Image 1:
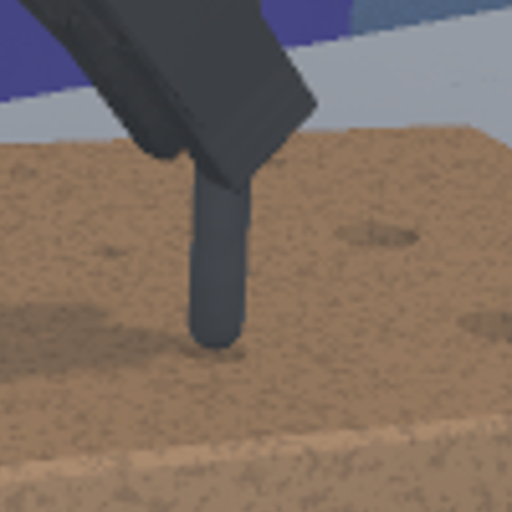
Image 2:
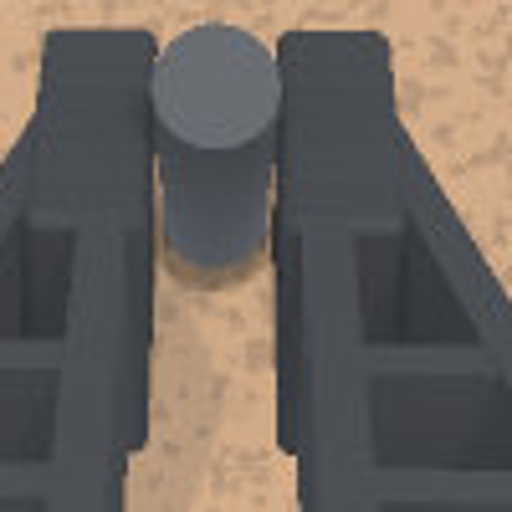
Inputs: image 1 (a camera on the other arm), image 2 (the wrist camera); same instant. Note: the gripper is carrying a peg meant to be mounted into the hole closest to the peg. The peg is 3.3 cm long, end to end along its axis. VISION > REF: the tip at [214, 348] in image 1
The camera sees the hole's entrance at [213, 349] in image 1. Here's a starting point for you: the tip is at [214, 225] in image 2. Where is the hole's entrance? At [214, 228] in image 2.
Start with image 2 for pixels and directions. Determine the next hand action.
It's lined up and straight, so slide it straight in.
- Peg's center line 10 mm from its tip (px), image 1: [219, 243]
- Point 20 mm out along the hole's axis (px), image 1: [223, 136]
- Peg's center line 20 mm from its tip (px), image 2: [215, 150]
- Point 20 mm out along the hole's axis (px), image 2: [214, 153]
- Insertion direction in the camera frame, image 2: [0.03, 0.24, 0.97]
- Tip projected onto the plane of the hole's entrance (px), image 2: [214, 226]
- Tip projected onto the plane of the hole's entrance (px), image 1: [214, 349]
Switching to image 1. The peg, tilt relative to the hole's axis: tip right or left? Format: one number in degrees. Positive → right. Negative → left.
0
